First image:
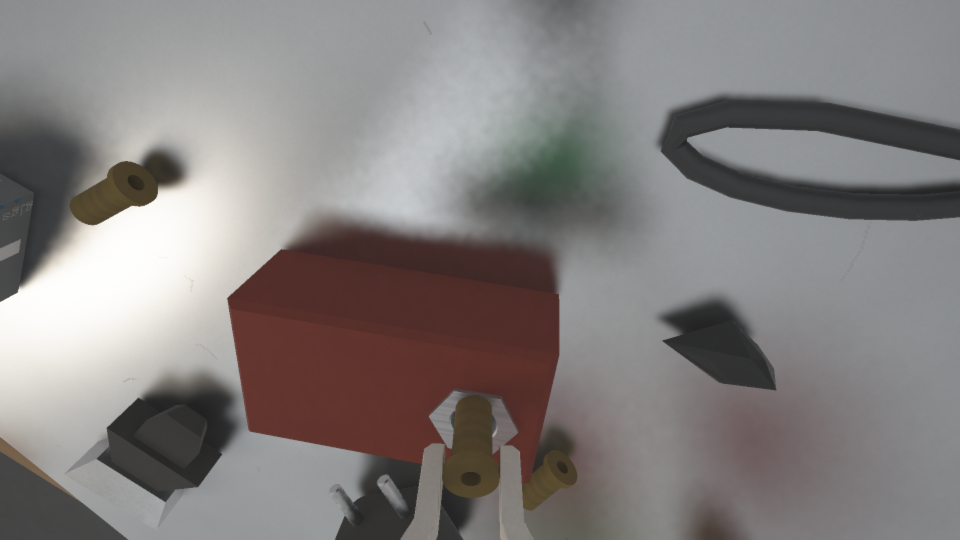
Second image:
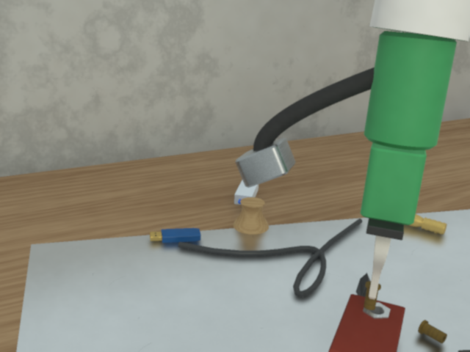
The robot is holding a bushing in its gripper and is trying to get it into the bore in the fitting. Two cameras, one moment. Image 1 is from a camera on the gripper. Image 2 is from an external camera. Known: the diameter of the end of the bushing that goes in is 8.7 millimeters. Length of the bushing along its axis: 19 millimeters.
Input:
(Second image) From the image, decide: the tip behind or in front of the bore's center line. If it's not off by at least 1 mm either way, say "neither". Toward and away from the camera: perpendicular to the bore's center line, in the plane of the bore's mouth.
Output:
neither
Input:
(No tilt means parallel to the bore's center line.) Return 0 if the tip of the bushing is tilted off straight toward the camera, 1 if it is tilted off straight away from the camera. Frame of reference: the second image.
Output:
0
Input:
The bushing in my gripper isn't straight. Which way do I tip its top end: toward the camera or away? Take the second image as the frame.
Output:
Toward the camera.
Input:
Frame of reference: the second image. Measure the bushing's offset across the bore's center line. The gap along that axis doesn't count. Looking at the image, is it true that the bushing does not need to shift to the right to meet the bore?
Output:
No
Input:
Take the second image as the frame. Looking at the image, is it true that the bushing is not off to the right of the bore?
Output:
Yes
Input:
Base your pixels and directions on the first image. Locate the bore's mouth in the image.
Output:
(473, 424)
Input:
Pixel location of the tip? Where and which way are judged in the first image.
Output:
(473, 409)
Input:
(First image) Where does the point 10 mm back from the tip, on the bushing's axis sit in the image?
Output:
(472, 442)
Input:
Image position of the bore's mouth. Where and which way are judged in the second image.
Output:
(376, 309)
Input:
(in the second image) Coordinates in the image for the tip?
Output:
(369, 307)
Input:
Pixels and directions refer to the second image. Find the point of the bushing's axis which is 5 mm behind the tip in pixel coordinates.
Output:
(370, 301)
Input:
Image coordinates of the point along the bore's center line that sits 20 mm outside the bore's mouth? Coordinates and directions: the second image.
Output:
(380, 287)
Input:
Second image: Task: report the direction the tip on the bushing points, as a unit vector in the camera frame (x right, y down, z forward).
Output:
[-0.09, 0.96, 0.27]
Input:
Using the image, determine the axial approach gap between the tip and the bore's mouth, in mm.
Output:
1
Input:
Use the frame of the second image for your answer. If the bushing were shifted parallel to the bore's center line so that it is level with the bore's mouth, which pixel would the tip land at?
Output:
(369, 308)
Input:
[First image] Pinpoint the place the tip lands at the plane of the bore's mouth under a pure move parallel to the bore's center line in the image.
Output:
(474, 407)
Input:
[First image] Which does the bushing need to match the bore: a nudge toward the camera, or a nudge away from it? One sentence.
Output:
It needs a nudge away from the camera.
